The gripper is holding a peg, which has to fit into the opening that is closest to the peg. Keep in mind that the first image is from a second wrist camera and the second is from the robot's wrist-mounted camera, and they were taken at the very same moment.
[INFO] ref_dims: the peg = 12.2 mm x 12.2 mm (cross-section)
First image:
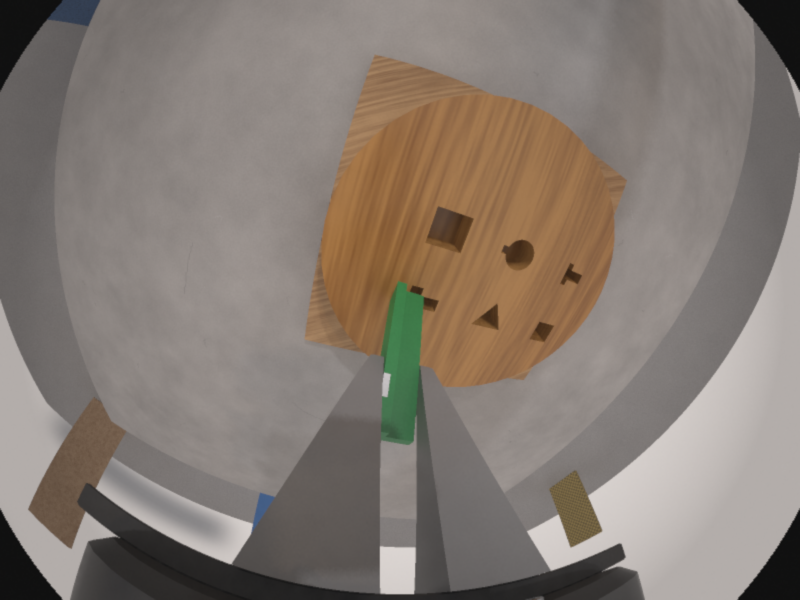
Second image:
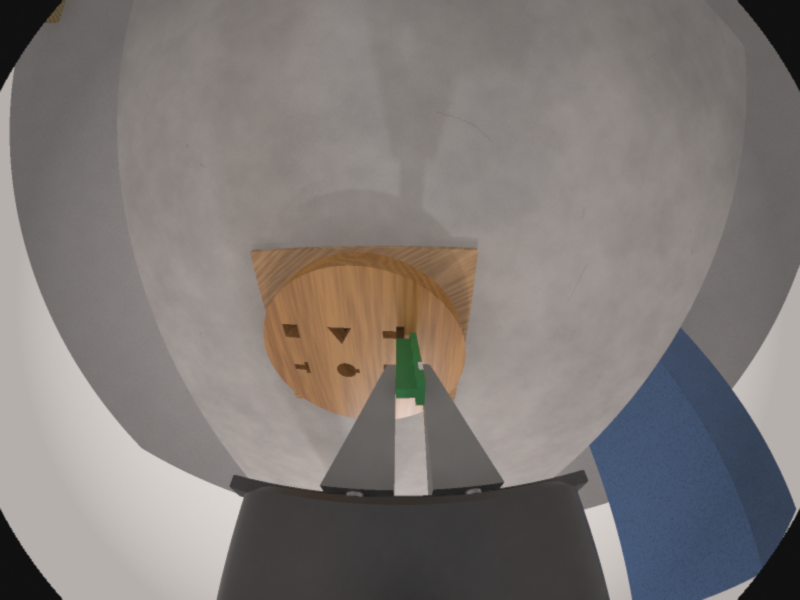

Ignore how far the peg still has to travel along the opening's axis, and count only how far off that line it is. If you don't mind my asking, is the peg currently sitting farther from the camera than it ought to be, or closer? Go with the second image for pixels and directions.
farther

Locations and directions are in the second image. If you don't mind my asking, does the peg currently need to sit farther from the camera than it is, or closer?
closer

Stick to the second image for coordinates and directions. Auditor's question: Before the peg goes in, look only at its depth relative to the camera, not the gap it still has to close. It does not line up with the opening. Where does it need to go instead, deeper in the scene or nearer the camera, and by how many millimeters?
Nearer the camera, 2.5 mm

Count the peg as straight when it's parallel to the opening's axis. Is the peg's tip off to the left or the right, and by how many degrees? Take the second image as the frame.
The left, 2°

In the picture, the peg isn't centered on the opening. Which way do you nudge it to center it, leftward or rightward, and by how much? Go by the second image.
Leftward, 7.8 mm

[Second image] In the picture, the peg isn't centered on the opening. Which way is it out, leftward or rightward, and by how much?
Rightward, 7.8 mm

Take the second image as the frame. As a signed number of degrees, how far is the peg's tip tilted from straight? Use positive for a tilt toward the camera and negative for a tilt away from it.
-19°

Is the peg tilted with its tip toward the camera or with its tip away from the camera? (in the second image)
It's tilted 19° with its tip away from the camera.
